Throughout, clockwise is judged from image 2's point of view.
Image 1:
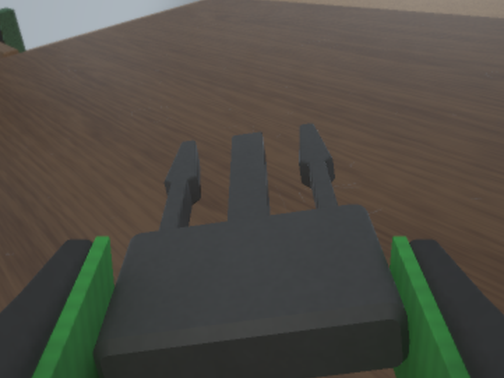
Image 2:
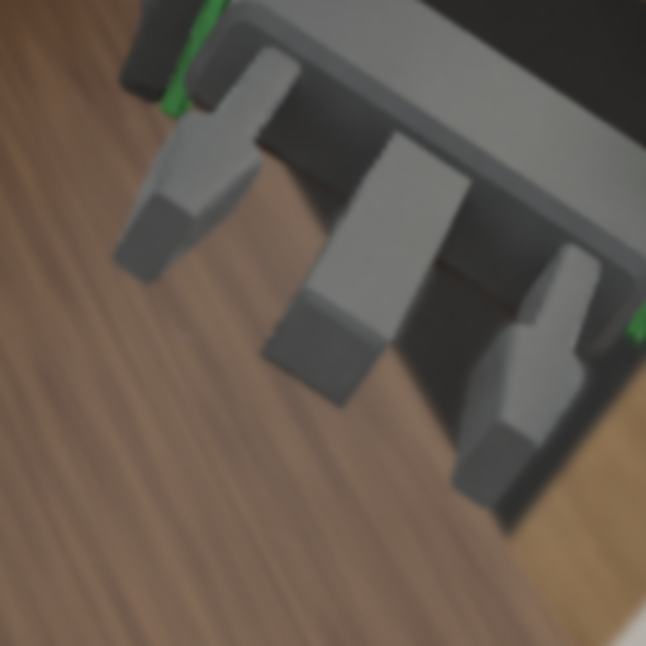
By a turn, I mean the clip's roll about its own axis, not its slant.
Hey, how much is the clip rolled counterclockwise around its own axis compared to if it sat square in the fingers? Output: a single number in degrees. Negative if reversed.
-9
